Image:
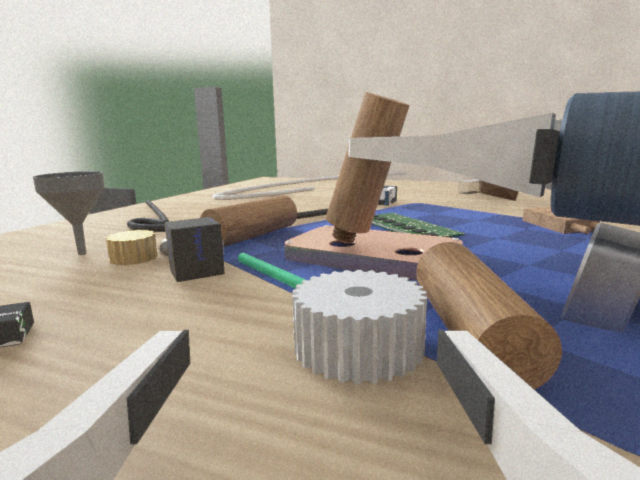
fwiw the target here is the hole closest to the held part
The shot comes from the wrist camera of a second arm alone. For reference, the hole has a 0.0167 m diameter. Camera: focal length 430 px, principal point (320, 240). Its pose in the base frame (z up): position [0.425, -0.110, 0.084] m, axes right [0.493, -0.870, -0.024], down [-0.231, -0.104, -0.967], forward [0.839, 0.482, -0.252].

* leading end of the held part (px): (342, 238)
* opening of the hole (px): (342, 243)
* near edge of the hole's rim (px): (342, 246)
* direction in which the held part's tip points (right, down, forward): [-0.26, 0.89, 0.37]
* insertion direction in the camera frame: [0.02, 0.97, 0.25]
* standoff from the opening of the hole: 2.4 mm
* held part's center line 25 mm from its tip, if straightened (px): (342, 200)
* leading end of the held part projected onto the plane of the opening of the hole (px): (343, 241)

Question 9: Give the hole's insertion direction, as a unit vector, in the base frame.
[0.00, 0.00, -1.00]

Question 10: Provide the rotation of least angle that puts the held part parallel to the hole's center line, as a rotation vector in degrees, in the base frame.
[-18, -1, 0]

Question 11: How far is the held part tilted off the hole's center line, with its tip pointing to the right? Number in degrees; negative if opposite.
-17

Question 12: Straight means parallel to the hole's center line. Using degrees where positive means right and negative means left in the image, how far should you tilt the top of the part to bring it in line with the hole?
-17°

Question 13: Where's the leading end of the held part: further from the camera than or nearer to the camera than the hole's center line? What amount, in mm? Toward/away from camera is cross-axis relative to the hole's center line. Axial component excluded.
Unclear from this view: probably between 1.0 mm nearer and 10.0 mm further. I'd look again from closer, or from another side.

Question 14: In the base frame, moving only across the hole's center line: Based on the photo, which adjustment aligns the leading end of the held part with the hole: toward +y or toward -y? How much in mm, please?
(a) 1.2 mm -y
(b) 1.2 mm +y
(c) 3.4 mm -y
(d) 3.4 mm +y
a

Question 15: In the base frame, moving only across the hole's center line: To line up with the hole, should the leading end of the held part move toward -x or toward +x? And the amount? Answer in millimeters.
-x, 3.5 mm

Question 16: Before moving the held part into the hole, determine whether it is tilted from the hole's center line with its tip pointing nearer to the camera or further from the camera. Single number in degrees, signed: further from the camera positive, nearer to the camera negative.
7

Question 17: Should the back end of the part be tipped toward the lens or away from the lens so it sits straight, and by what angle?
Away from the lens, 7°
